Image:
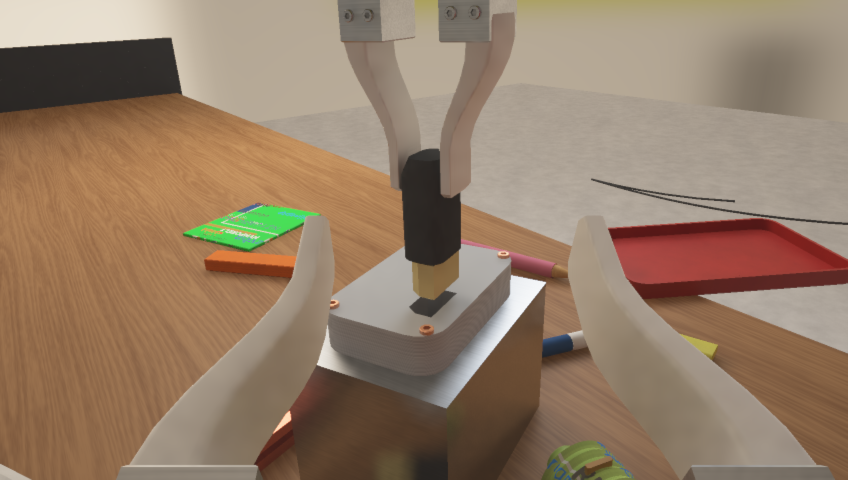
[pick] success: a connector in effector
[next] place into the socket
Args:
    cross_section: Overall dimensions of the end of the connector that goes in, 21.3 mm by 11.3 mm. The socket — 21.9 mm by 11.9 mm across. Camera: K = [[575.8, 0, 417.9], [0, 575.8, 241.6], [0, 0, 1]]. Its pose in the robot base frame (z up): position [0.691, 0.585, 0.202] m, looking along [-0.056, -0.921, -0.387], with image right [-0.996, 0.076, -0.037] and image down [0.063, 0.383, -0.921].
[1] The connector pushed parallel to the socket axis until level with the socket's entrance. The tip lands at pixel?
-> (435, 298)
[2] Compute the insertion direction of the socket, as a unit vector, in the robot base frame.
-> [0.00, 0.00, -1.00]
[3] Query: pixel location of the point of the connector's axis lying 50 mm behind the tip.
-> (431, 164)
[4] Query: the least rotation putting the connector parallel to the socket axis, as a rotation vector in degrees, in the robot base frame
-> [0, 0, 0]
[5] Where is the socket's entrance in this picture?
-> (431, 301)
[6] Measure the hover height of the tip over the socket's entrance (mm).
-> 5 mm
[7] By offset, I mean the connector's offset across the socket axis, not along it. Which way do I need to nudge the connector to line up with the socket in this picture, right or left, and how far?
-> Left, 1 mm
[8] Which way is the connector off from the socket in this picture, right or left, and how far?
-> Right, 1 mm
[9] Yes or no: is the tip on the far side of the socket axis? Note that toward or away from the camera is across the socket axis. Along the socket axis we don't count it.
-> yes
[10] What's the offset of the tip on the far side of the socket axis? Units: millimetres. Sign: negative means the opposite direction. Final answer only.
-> 3
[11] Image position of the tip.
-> (434, 285)
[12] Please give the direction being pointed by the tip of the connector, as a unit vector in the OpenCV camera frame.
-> [0.04, 0.92, 0.39]
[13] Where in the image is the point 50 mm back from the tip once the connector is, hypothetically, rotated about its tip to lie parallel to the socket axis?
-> (431, 164)
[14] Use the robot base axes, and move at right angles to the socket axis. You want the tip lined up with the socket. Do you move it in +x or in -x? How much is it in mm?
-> +x, 2 mm
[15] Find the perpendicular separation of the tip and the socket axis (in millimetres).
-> 3 mm
